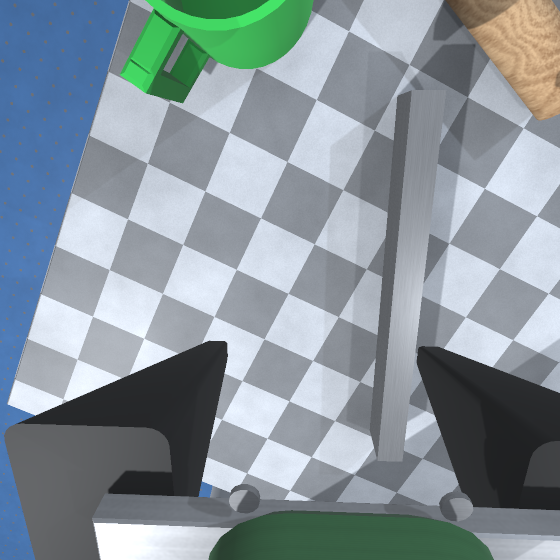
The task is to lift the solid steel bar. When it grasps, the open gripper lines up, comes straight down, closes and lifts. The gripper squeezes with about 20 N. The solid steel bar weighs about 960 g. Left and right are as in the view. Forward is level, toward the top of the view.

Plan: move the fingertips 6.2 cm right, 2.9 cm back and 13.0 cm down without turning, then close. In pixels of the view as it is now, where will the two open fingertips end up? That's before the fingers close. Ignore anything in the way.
[358, 292] and [454, 294]

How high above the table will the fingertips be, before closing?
1.2 cm

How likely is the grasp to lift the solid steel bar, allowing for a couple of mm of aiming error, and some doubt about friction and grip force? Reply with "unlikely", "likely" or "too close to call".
likely
